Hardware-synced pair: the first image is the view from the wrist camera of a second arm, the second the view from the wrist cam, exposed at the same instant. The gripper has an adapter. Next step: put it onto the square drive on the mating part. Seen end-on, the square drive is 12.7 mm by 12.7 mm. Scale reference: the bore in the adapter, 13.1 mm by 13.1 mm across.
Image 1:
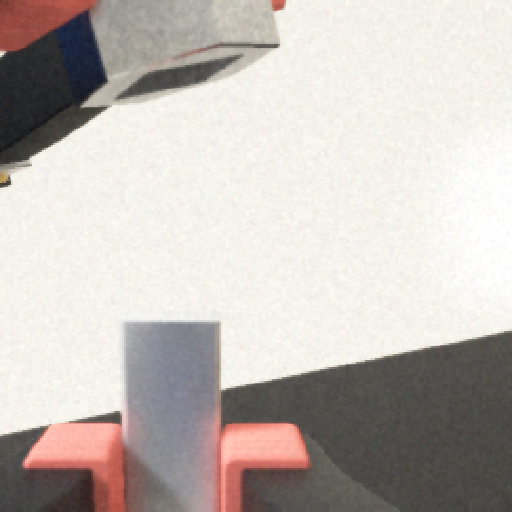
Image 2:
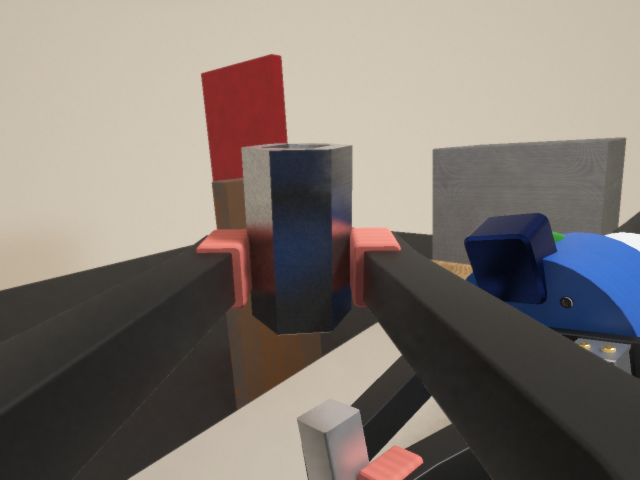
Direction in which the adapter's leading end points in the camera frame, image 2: [0.01, 0.96, 0.28]
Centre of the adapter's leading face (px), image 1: (176, 78)
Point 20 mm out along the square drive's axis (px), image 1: (169, 151)
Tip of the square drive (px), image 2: (327, 414)

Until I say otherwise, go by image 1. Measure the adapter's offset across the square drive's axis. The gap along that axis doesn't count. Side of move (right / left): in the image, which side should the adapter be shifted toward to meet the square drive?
Left

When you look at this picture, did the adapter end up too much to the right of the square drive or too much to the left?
right

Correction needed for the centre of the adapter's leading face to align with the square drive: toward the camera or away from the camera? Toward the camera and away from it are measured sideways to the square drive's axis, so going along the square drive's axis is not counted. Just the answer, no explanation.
Toward
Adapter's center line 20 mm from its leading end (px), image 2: (300, 239)
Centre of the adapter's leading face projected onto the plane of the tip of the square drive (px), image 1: (179, 314)

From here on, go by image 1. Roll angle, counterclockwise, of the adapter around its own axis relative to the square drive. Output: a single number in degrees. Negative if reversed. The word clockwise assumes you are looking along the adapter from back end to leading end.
25.2

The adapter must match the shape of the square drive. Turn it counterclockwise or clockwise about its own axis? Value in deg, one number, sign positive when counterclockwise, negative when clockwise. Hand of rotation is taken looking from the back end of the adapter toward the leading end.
-25.2
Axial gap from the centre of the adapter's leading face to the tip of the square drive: 28.5 mm
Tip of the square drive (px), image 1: (171, 315)
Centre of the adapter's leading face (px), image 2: (302, 313)
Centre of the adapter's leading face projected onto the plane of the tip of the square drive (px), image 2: (322, 415)
